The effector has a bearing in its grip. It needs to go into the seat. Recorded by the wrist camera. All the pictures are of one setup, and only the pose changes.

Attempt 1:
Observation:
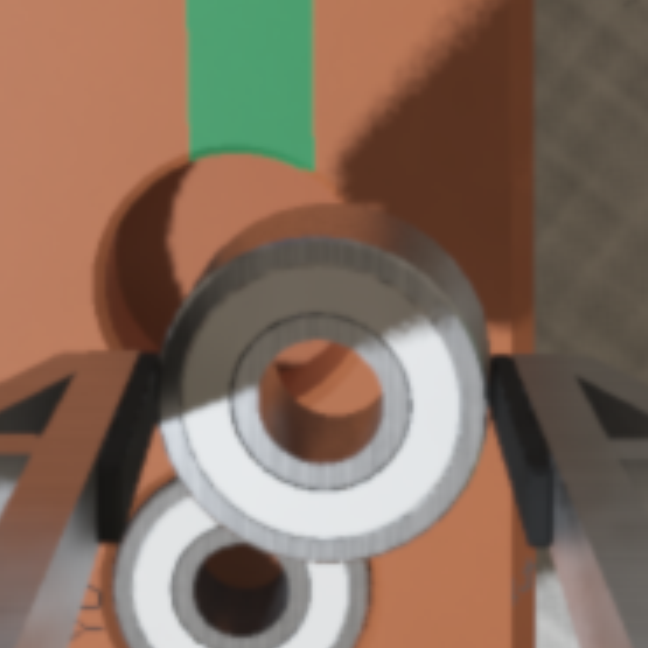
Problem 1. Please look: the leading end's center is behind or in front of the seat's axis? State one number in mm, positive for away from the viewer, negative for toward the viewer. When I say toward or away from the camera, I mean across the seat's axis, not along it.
-3.2

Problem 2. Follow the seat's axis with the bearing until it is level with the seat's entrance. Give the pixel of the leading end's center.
(332, 256)

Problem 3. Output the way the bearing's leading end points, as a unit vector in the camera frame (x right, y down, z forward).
[0.11, -0.09, 0.99]

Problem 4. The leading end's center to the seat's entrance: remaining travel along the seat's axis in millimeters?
26.0 mm

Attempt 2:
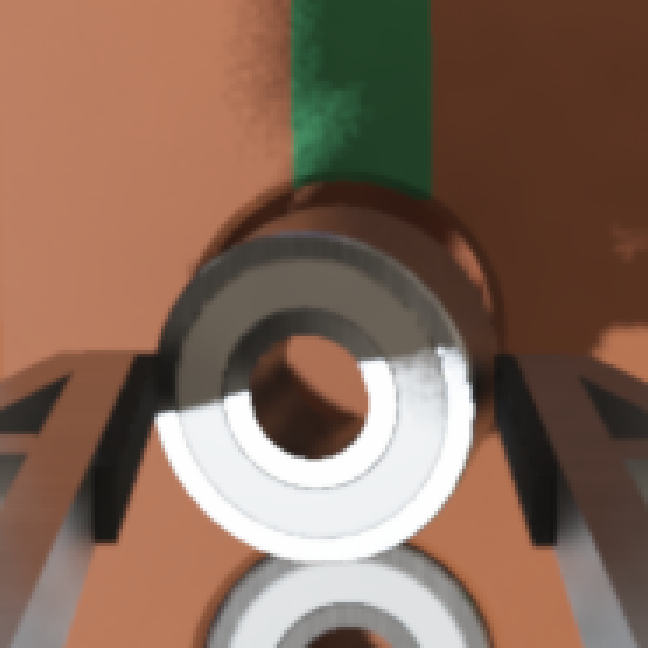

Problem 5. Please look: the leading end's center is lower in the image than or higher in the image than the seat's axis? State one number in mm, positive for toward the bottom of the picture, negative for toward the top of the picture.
-0.1

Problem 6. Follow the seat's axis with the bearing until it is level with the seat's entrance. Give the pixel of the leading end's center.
(343, 331)

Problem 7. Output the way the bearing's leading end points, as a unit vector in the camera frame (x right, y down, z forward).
[0.26, -0.04, 0.96]

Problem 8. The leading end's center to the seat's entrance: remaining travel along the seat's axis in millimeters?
Hard to tell from nearly end-on: probably 0 to 13 mm. A look from the side would help.

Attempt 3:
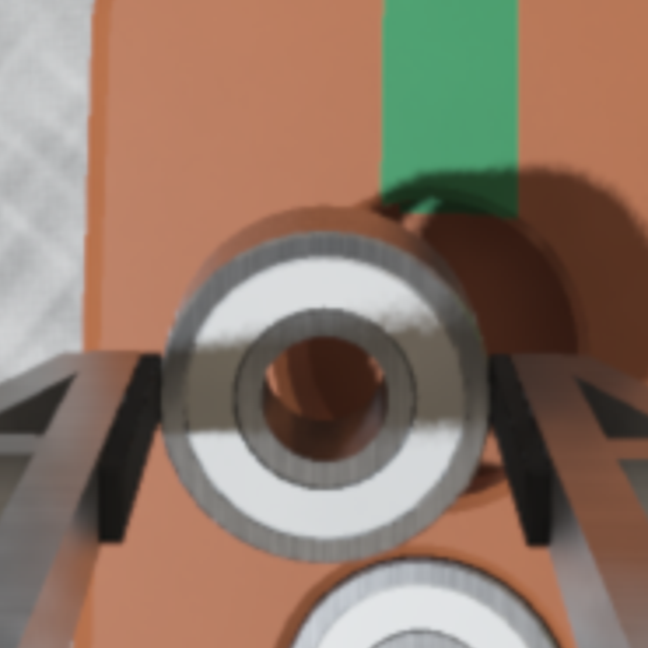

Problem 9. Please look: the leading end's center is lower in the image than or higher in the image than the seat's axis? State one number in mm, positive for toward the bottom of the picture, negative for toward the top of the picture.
-0.1

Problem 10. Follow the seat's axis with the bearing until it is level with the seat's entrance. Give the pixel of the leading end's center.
(352, 345)

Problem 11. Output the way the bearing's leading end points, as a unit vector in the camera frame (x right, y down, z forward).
[0.01, -0.03, 1.00]

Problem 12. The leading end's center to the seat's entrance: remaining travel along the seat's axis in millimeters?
Hard to tell from nearly end-on: probably 0 to 16 mm. A look from the side would help.
